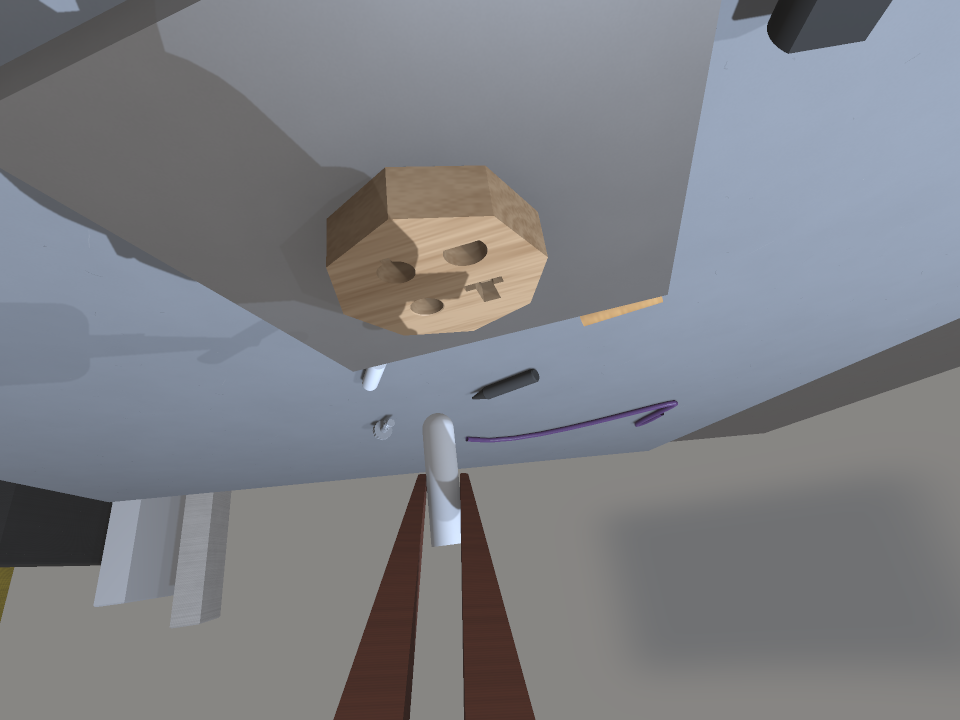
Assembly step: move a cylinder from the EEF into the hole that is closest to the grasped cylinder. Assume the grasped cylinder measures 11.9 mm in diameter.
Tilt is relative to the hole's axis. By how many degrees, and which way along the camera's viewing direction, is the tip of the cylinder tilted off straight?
2° toward the camera
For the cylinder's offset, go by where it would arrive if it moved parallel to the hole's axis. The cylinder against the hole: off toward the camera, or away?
away
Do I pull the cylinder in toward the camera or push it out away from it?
Pull it in toward the camera, 5 mm.
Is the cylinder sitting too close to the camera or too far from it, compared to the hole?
Too far
